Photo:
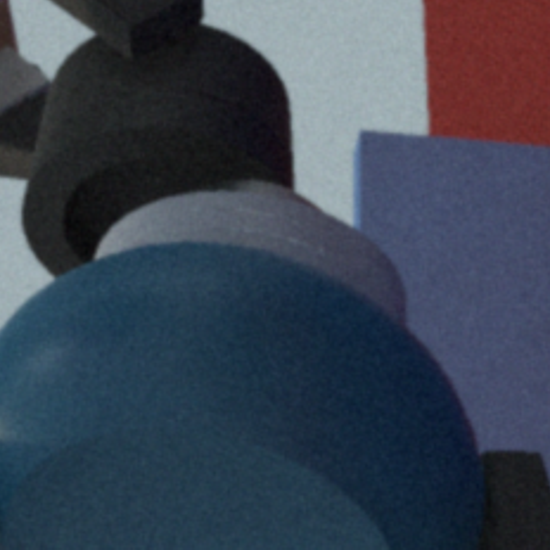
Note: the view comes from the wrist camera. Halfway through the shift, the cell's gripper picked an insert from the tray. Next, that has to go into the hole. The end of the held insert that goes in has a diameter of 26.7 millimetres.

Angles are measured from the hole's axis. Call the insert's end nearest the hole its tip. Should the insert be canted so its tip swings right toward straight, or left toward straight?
Left
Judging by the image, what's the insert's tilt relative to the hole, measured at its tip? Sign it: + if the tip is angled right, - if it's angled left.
8°
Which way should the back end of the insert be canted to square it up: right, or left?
It should be canted right.
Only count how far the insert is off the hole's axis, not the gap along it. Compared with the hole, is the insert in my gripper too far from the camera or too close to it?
It's too close to the camera.
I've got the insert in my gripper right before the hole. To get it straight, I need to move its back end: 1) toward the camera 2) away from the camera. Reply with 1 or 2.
2
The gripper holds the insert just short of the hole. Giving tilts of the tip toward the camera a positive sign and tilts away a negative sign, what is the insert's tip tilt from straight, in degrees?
-10°
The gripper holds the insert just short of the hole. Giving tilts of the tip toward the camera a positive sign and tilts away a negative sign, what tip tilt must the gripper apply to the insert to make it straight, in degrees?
+10°
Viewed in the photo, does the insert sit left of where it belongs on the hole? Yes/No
No
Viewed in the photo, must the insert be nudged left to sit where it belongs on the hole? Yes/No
Yes
